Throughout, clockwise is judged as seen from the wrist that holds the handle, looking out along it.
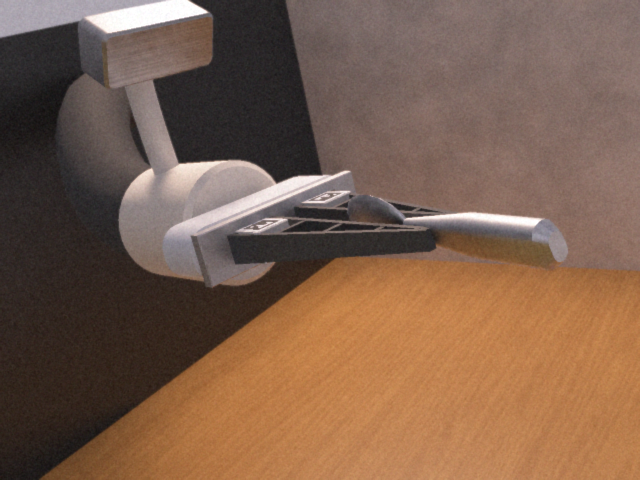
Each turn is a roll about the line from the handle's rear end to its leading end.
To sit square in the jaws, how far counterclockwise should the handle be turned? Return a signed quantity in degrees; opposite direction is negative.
15
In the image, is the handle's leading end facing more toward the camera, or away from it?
Toward
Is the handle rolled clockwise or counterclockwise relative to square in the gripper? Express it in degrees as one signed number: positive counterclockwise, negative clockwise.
-15
